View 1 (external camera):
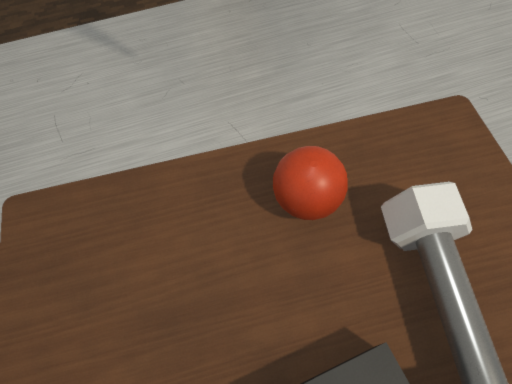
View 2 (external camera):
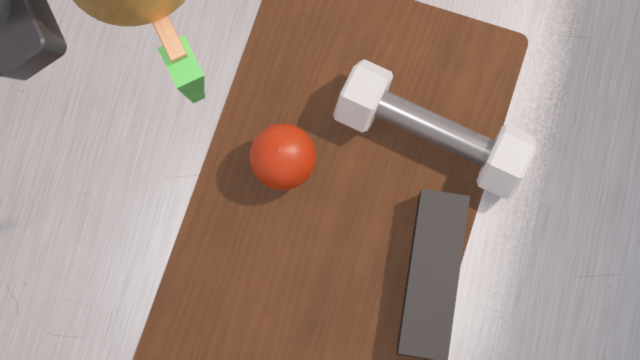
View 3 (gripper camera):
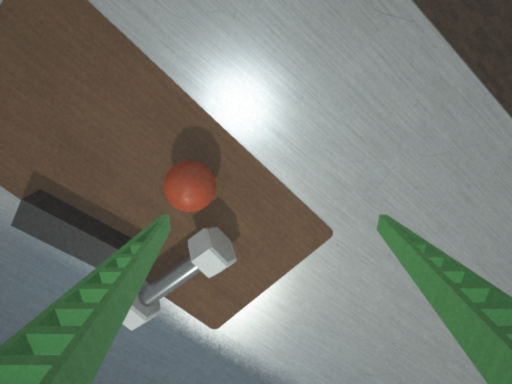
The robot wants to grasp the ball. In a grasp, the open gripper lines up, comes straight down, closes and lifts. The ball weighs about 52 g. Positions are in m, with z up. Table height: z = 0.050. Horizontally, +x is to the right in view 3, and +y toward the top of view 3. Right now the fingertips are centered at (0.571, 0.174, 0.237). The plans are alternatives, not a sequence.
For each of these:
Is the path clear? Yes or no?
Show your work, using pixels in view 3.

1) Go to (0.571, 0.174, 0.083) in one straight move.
Path of the gripper's tip: (273, 222) to (265, 148)
Height above the table: 0.187 m to 0.033 m
Nothing is in the way.
Answer: Yes

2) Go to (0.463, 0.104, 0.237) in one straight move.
Path of the gripper's tip: (273, 222) to (88, 325)
Height above the table: 0.187 m to 0.187 m
Nothing is in the way.
Answer: Yes
